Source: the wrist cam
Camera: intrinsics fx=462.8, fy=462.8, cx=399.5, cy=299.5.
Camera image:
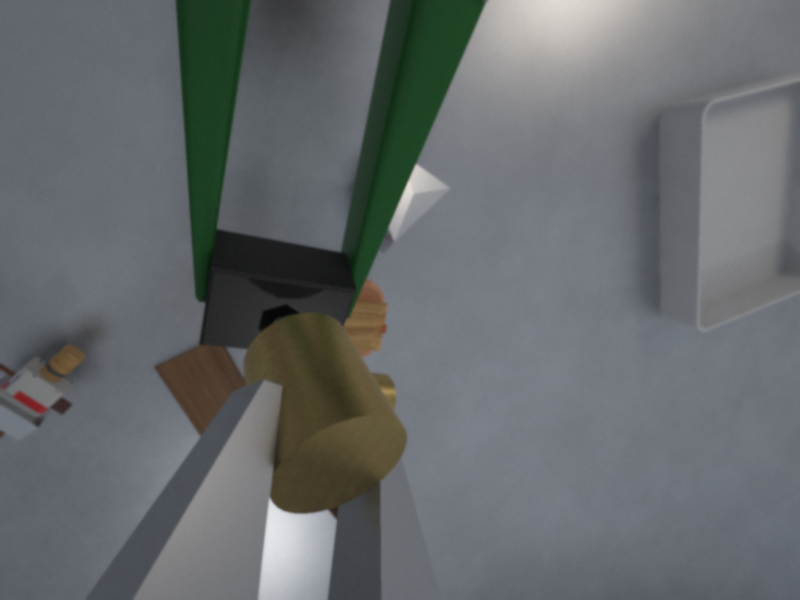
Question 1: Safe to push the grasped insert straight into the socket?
Not yet. Tilt the grasped insert's rear end 12° left, pivoting on its leading end. Turn it 11° counterclockwise, as seen from its rear end. Shift the grasped insert 1.2 mm left and 5.5 mm farther from the camera. Then slide it straight in.
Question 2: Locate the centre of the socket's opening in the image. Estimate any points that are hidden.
(281, 322)
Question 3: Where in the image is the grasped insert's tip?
(286, 327)
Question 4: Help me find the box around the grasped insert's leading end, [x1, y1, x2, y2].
[269, 315, 302, 339]
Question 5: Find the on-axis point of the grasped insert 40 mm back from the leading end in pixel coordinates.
(331, 441)
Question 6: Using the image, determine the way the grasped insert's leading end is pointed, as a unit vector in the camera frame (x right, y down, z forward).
[-0.42, -0.59, 0.69]
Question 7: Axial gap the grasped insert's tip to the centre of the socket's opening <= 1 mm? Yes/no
no
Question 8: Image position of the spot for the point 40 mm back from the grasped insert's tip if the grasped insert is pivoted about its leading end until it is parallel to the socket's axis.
(294, 446)
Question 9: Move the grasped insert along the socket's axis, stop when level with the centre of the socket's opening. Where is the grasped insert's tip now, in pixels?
(284, 308)
